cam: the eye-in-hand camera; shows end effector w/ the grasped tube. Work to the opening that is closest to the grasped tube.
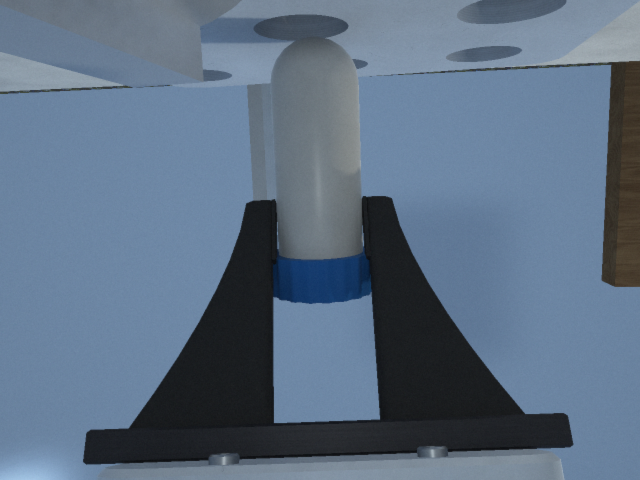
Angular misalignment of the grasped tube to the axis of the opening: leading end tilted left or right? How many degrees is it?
0°

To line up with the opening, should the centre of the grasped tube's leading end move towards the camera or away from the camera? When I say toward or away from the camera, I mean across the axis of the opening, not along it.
towards

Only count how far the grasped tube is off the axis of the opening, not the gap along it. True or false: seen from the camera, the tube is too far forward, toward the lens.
False

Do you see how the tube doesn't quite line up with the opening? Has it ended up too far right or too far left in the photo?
It's ended up too far right.

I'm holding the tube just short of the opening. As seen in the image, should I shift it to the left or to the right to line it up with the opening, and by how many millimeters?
To the left, 2.4 mm

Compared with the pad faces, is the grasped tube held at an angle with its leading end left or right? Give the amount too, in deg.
0°

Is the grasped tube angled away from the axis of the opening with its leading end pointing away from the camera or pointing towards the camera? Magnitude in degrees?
0°

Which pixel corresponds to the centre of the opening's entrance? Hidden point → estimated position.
[301, 28]

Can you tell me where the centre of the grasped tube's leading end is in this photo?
[312, 38]

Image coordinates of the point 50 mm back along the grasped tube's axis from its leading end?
[321, 261]

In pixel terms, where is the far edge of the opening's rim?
[302, 40]

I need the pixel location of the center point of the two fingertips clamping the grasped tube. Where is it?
[319, 201]

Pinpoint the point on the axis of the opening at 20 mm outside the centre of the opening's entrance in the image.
[304, 124]

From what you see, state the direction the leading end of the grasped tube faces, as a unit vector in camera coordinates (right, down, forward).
[-0.04, -0.99, -0.14]

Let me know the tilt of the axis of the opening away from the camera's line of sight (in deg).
75°

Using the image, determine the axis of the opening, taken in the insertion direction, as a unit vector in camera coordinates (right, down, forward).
[-0.04, -0.99, -0.14]

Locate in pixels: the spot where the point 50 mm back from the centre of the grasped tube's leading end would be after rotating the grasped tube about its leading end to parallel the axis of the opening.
[320, 261]

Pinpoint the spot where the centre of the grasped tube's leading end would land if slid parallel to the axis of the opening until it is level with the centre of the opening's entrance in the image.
[312, 32]
